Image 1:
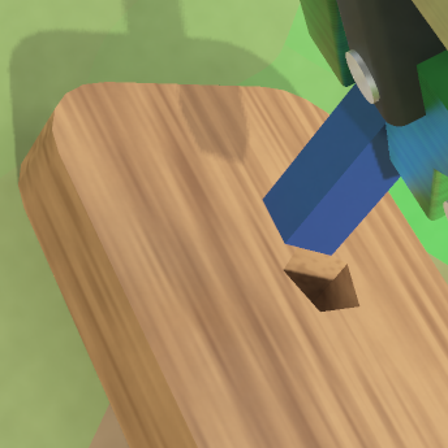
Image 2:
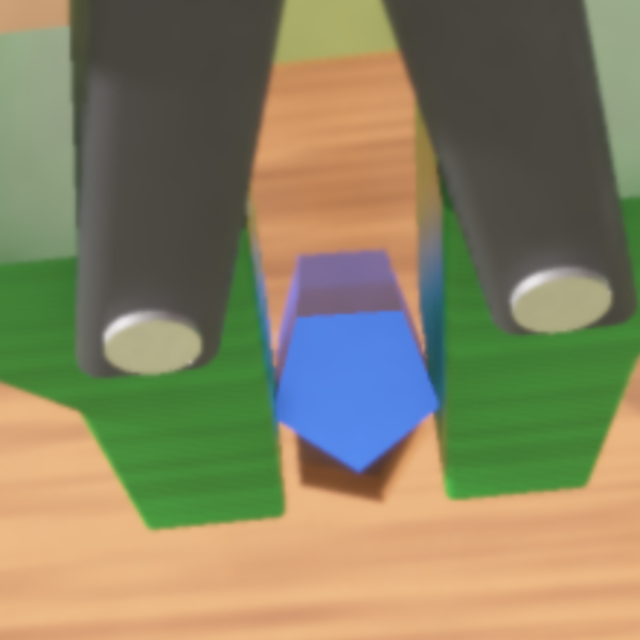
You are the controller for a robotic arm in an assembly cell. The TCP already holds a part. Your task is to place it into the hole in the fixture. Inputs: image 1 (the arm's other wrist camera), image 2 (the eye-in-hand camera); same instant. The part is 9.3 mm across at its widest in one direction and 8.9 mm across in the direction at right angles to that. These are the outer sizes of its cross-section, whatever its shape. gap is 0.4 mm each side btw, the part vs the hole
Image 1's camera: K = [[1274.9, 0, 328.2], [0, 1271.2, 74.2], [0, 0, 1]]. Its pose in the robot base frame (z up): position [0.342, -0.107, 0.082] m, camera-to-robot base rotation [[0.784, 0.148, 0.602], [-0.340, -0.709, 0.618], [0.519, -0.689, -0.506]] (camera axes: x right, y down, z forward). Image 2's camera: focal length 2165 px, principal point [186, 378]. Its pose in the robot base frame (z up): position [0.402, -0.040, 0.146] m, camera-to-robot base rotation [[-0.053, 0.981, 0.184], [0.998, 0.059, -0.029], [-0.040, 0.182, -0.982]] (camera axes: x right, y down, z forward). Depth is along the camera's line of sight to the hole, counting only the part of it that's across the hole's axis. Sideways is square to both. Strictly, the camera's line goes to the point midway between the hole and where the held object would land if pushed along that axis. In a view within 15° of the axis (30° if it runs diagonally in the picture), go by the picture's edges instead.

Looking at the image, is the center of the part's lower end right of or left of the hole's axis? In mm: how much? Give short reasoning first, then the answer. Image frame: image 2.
Tip at [345, 310], hole at [355, 437]
Gap along the axis ≈ 11.6 mm
Pushed straight in, it lands at [340, 286]
Its miss has a component of 17.0 px left
Scale that way ≈ 13.71 px/mm
Offset = 17.0 / 13.71 = 1.2 mm
=> 1.2 mm left

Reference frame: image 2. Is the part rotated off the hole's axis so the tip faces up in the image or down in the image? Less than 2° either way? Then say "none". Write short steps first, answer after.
Tip at [345, 310]
20 mm back along its center line: [351, 363]
If it were straight, that would be at [357, 362]
The difference has a component of 0.7 px down in the image
At about 16.89 px/mm, that's 0.7 / 16.89 = 0.0 mm
Its rear end leans asin(0.0 / 20) = 0° that way
=> none

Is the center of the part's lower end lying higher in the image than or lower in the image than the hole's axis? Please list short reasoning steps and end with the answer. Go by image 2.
Tip at [345, 310], hole at [355, 437]
Gap along the axis ≈ 11.6 mm
Pushed straight in, it lands at [340, 286]
Its miss has a component of 151.2 px up in the image
Scale that way ≈ 13.47 px/mm
Offset = 151.2 / 13.47 = 11.2 mm
=> higher

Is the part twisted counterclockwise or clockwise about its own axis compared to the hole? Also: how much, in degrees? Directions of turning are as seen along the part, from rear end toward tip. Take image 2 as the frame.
20° clockwise
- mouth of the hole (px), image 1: [322, 278]
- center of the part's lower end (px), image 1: [301, 220]
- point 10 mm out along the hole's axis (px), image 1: [368, 224]
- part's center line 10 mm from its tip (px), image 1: [352, 160]
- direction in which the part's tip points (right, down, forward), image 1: [-0.53, 0.68, 0.51]
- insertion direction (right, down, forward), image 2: [0.04, -0.18, 0.98]
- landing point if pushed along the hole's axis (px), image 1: [248, 286]
